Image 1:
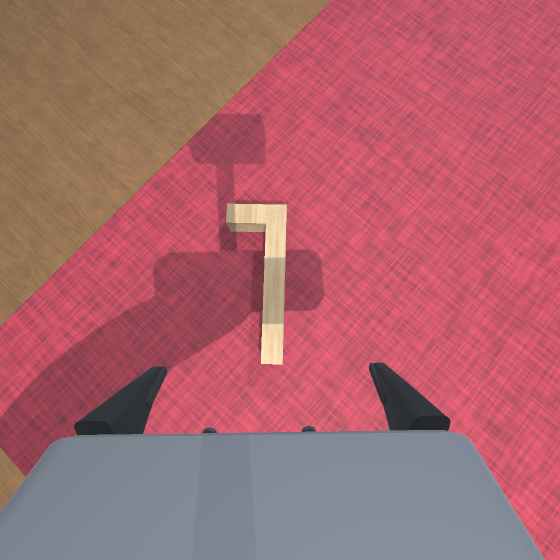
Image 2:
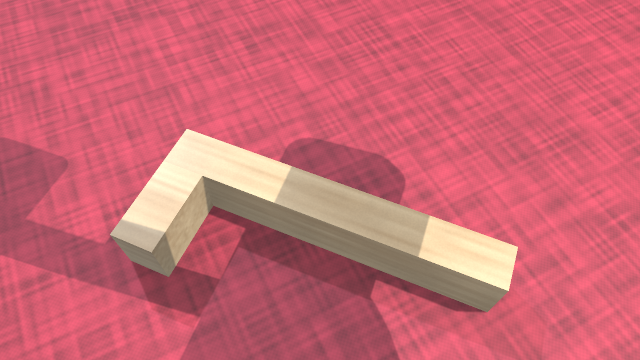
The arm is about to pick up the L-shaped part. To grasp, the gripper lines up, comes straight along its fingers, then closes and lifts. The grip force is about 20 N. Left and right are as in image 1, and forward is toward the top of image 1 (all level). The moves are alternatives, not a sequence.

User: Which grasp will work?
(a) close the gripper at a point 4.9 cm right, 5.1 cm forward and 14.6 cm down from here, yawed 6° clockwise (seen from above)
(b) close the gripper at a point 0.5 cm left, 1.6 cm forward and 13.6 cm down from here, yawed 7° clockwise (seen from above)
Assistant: (b)

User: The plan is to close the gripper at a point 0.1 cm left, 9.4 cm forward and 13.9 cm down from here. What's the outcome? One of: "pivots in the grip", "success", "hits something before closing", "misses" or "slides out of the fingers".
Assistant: success

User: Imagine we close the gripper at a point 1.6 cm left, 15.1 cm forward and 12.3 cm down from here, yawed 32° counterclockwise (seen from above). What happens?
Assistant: A finger catches its edge, and pushes it aside.
